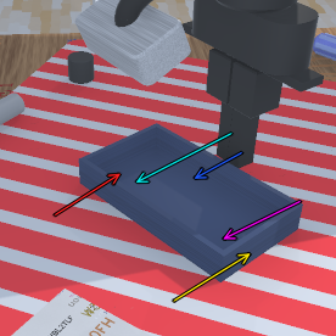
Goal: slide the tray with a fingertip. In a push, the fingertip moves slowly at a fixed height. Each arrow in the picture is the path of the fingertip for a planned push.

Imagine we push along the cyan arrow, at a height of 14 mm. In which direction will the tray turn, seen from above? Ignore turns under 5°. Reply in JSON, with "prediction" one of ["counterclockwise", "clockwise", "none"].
{"prediction": "counterclockwise"}

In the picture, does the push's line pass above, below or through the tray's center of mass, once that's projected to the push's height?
Above it

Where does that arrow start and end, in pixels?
From (231, 133) to (137, 181)
